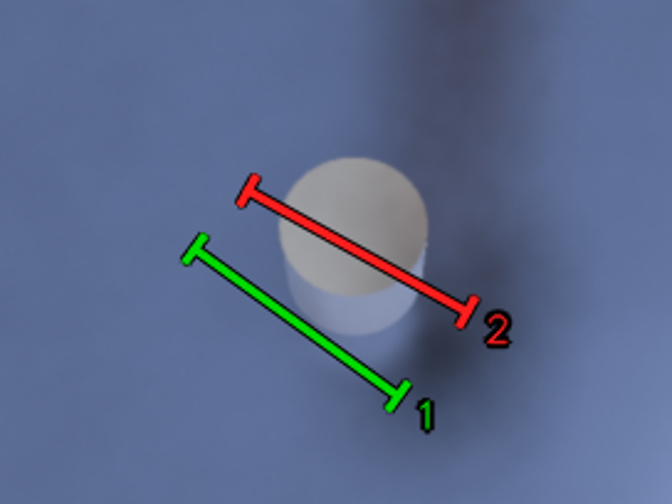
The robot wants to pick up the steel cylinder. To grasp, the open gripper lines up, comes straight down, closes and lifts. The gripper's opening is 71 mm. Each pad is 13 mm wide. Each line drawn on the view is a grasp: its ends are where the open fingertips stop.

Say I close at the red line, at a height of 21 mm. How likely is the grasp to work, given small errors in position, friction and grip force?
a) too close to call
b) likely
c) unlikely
b
